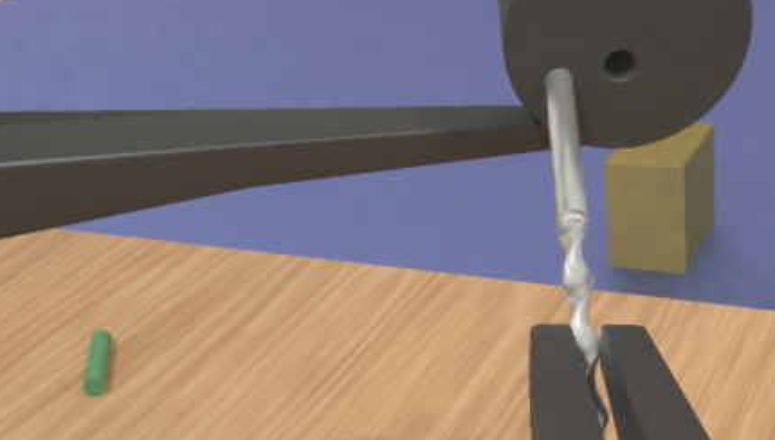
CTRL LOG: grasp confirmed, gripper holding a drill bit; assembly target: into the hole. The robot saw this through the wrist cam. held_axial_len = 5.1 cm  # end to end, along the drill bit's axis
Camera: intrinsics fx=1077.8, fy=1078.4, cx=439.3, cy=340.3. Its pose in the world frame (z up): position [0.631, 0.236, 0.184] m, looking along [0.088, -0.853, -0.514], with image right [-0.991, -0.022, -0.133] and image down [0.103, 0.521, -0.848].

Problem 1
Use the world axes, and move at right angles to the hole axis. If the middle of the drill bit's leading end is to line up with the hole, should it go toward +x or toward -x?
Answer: -x

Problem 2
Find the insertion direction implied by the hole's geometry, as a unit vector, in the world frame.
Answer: [0.00, -0.99, 0.14]

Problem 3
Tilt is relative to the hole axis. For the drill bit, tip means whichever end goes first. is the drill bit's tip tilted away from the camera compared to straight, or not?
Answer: no

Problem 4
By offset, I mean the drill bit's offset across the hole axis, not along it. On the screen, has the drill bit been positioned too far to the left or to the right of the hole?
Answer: It has been positioned too far to the left.

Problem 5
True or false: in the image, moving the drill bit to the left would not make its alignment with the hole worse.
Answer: False

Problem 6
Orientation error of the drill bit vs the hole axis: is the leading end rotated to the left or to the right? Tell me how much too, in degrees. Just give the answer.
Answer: Right, 4°

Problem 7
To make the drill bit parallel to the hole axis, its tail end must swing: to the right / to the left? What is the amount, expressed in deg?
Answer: Right, 4°
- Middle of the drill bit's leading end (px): (558, 78)
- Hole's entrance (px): (620, 65)
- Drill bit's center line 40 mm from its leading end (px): (585, 356)
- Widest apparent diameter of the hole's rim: 32 px
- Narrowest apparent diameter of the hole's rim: 28 px
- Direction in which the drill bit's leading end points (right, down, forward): [0.01, -0.77, 0.63]
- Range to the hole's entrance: 12.6 cm

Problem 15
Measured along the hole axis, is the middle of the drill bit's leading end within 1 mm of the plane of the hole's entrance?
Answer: Yes
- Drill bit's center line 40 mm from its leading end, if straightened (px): (598, 289)
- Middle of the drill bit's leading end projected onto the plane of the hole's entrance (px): (558, 76)
